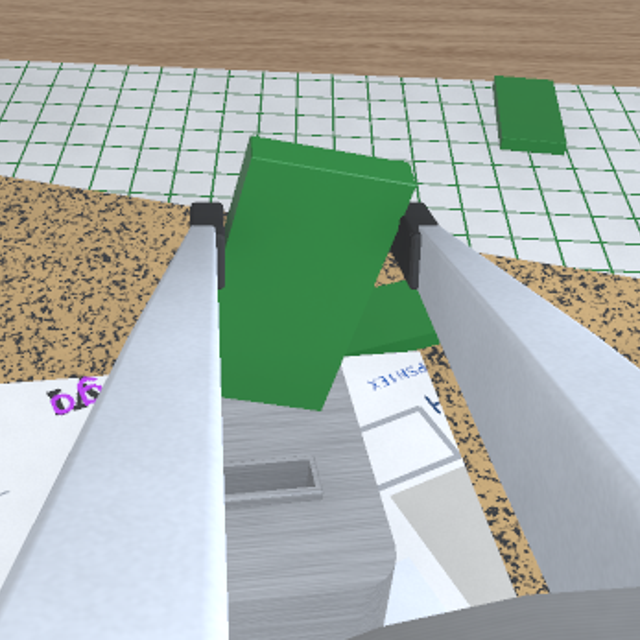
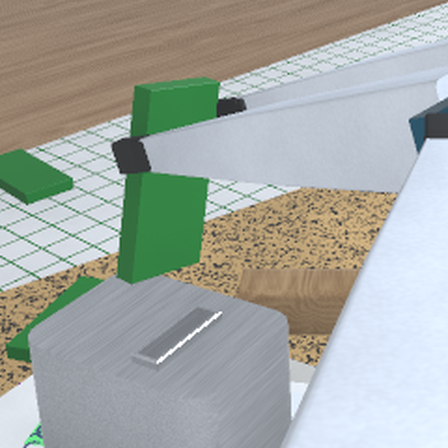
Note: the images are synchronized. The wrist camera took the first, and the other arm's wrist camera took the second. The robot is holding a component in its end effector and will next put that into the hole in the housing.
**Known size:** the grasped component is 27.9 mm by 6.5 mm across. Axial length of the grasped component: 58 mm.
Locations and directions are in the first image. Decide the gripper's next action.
Tilt the component's upper end 11.8° left, pivoting on its tip. Twist it 6.2° counterclockwise, as seen from its upper end. Shift the component 1 mm left and 7 mm to the near side. Then push it straight in.
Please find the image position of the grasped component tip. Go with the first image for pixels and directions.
(252, 390)
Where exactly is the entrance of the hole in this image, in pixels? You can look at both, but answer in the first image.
(244, 478)
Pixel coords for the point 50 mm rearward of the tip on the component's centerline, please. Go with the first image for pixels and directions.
(319, 197)
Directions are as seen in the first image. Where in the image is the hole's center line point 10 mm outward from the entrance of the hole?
(245, 446)
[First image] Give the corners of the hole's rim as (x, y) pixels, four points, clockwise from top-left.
(174, 471), (309, 459), (315, 486), (177, 499)
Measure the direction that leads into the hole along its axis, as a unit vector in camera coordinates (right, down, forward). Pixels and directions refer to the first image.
[0.00, 0.81, 0.59]
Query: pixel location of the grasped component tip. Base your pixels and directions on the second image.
(159, 269)
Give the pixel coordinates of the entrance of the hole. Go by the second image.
(177, 332)
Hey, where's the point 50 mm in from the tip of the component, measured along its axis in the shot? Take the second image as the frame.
(175, 110)
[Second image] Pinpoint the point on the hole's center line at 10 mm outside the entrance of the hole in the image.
(175, 303)
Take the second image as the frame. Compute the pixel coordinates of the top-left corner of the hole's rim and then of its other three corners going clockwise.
(137, 352), (197, 306), (215, 312), (155, 359)
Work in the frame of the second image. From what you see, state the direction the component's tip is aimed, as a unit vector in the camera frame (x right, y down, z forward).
[-0.15, 0.96, 0.22]
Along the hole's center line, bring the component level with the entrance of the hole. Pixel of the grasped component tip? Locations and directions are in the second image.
(163, 322)
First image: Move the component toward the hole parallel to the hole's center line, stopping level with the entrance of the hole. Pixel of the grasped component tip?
(249, 450)
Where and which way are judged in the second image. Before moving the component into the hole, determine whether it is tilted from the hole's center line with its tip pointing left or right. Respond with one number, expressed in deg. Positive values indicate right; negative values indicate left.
-10.0
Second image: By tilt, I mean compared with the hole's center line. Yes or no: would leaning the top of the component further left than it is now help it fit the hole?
yes
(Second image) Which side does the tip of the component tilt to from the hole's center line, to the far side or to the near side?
near side
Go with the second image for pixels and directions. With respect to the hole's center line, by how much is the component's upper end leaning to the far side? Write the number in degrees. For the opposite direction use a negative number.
+6.4
